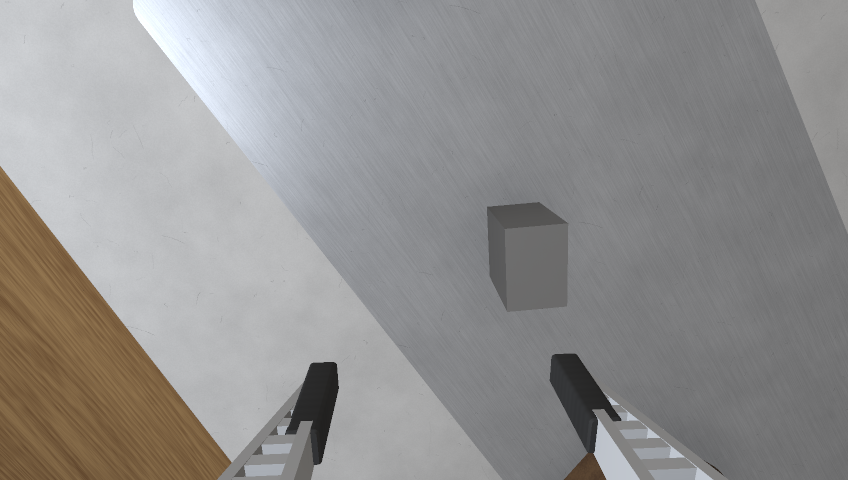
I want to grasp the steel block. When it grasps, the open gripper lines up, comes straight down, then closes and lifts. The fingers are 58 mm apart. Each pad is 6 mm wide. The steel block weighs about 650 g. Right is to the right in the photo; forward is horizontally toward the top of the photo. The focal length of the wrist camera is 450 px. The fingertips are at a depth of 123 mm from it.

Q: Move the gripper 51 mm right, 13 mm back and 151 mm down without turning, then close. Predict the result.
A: It's held firmly, and lifts cleanly.

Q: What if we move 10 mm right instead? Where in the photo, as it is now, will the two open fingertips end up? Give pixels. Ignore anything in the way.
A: (373, 375) and (585, 368)

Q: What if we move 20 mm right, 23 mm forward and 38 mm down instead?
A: (410, 249) and (580, 244)

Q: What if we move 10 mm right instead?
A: (376, 374) and (586, 367)

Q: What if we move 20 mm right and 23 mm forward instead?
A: (411, 297) and (632, 290)
